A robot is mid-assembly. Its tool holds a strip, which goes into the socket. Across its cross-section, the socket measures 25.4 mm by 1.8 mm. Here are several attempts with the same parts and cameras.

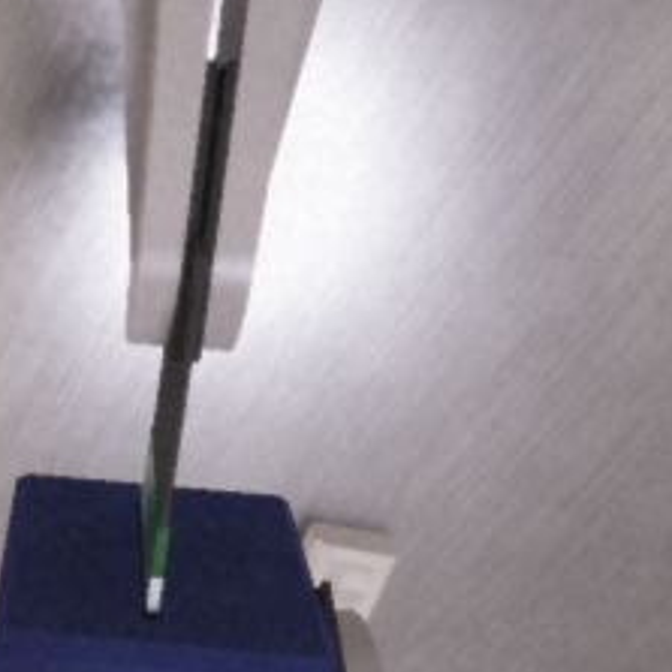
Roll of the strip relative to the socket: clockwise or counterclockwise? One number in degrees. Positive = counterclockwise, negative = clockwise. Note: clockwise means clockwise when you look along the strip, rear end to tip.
0.0

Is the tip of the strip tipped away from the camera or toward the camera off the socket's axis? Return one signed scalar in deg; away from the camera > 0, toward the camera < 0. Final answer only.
0.0

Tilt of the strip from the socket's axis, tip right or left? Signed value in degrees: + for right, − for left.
0.0

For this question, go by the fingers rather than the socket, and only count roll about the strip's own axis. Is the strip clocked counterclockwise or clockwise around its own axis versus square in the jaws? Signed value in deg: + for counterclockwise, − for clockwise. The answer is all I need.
0.0
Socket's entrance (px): [147, 556]
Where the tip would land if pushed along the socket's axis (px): [147, 556]
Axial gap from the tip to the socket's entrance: 0.9 mm

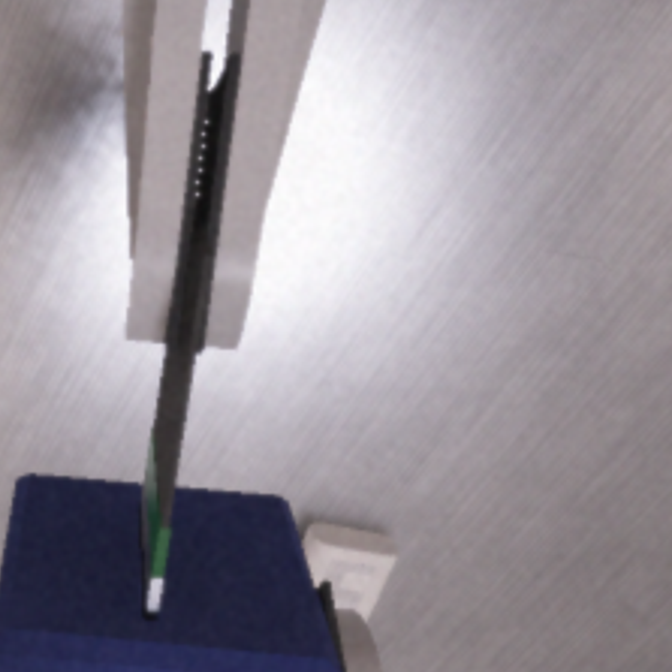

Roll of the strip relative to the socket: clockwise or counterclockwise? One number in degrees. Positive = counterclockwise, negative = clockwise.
0.0

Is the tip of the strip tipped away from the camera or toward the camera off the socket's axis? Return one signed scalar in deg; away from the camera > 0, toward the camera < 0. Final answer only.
0.0

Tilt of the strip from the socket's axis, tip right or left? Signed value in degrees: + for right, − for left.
-0.4

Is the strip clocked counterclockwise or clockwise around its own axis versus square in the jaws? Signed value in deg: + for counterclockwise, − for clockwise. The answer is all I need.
+2.2
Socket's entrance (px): [147, 556]
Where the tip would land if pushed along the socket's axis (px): [147, 556]
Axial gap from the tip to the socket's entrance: 1.1 mm

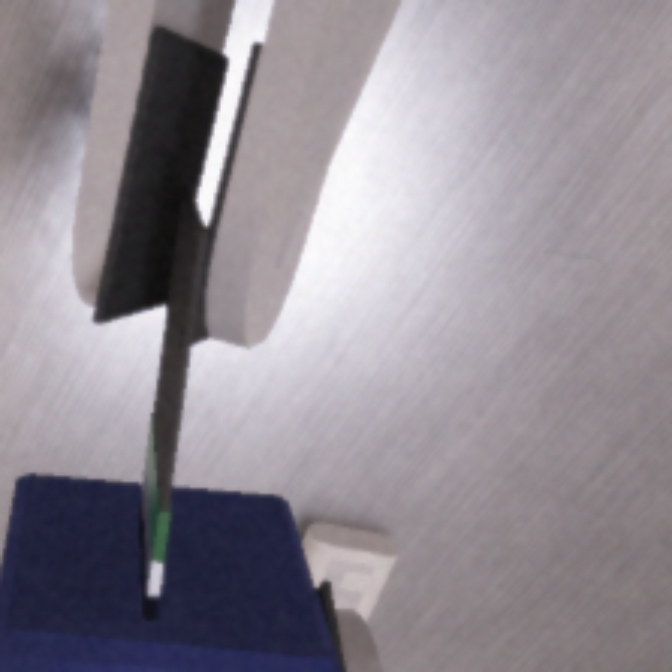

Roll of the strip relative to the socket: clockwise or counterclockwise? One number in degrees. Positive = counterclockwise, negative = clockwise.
0.0

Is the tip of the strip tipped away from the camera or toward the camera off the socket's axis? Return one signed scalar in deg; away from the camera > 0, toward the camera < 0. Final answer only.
-0.1

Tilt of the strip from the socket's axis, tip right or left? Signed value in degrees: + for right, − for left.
+0.4

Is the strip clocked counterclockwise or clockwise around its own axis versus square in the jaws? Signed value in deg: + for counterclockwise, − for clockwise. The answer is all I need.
+23.1
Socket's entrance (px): [147, 556]
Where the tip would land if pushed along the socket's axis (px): [146, 556]
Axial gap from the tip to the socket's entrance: 2.9 mm

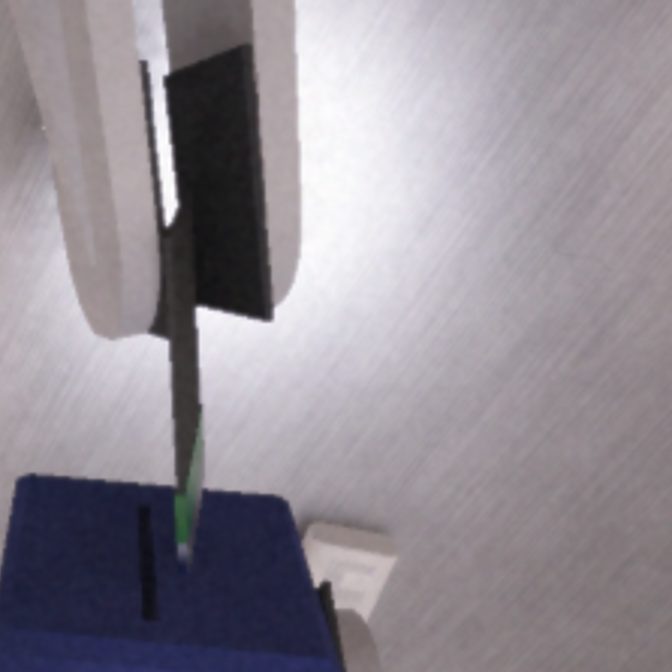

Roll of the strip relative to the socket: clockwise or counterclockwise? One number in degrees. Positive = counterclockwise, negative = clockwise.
-8.7

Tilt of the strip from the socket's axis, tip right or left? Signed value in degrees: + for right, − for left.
+10.2

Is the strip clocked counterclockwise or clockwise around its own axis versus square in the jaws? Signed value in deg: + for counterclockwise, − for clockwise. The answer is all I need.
-26.7
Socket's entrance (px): [147, 556]
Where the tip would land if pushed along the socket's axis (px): [191, 528]
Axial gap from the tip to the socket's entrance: 1.2 mm

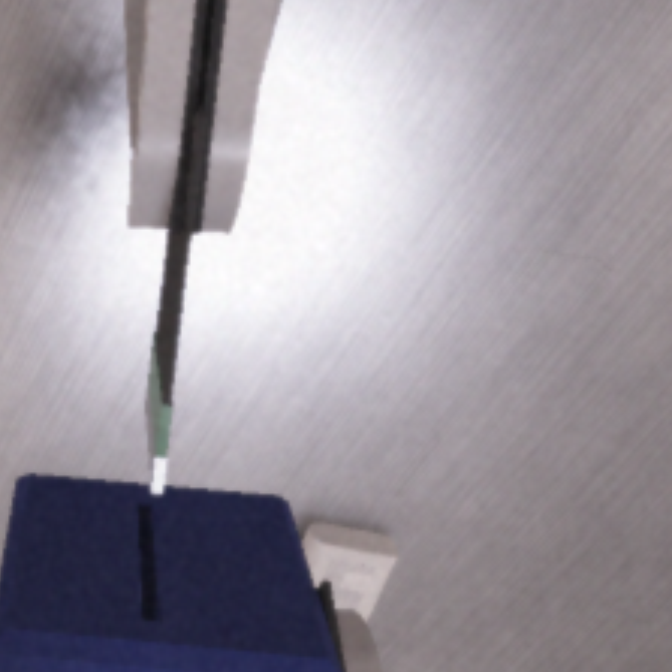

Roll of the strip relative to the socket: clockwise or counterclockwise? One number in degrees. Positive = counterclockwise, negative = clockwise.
0.0

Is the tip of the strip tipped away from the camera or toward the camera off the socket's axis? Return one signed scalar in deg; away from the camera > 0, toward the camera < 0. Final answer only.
-1.4

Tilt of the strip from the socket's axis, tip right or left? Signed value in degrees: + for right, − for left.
+0.9

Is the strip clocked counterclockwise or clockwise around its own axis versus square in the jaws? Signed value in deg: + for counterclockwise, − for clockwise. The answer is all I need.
0.0
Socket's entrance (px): [147, 556]
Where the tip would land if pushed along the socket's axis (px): [141, 524]
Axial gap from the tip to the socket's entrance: 10.8 mm

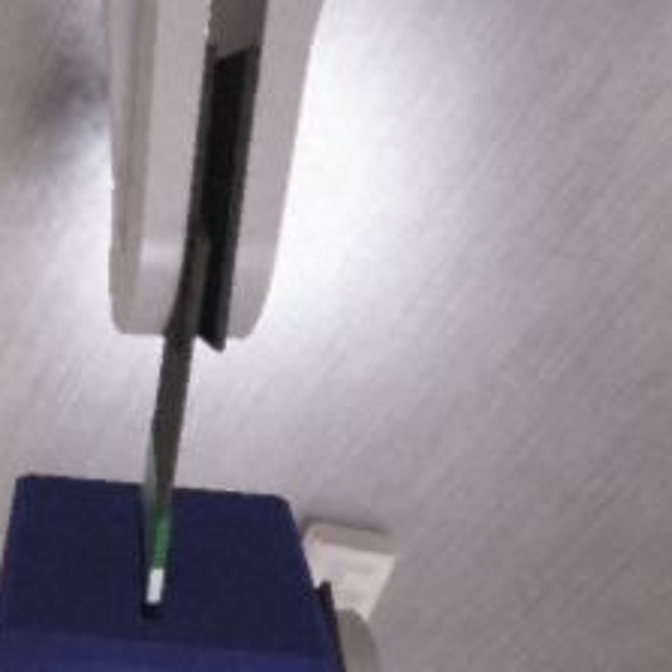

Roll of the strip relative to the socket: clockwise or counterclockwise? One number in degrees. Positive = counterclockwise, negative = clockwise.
0.0

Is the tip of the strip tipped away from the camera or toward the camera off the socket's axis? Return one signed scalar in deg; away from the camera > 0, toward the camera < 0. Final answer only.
0.0

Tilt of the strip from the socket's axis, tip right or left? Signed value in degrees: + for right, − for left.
+0.1

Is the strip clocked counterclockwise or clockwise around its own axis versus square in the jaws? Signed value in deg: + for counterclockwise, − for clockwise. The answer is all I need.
-6.6
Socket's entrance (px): [147, 556]
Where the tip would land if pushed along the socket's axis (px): [147, 556]
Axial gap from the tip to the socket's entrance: 2.1 mm

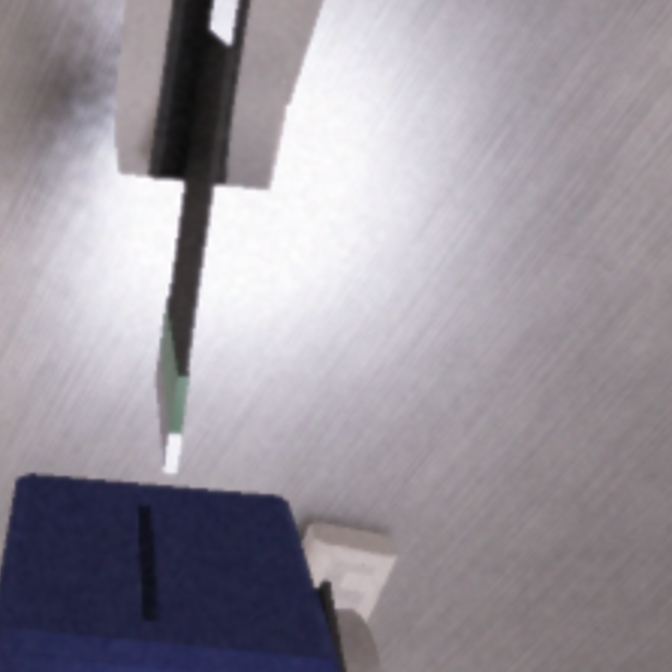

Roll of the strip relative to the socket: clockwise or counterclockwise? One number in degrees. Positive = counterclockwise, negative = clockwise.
0.0

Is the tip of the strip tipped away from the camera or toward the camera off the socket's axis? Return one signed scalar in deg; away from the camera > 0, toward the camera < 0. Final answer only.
-0.3

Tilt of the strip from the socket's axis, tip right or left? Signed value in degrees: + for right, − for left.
+0.1

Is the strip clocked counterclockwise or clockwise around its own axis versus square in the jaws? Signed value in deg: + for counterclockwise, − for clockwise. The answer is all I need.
+11.4
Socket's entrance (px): [147, 556]
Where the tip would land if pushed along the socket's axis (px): [145, 556]
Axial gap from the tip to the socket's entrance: 17.3 mm

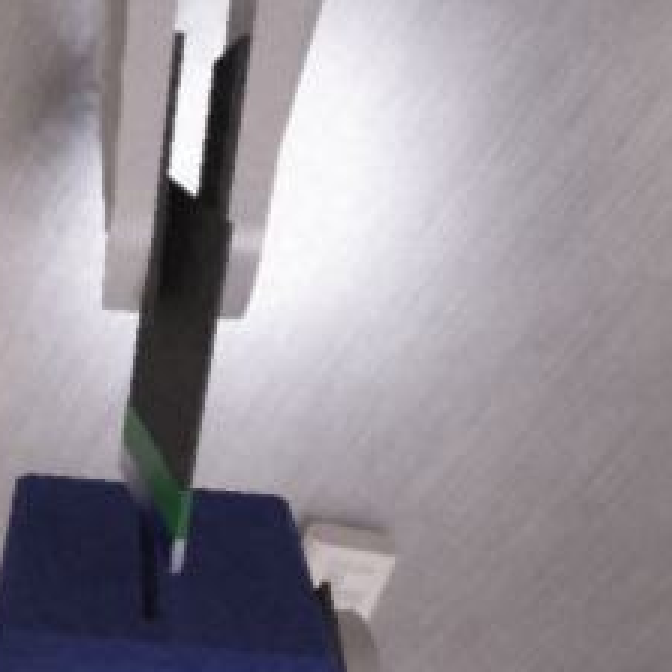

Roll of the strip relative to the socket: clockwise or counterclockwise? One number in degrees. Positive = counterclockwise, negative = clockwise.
+13.1

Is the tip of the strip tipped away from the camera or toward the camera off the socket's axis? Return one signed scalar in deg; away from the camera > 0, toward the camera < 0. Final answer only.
0.0

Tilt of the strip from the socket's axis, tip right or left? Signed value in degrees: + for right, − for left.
0.0

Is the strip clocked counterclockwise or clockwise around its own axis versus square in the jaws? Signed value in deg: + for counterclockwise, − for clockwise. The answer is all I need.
+13.1
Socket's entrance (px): [147, 556]
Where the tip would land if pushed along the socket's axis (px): [143, 533]
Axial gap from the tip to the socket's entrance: 2.6 mm
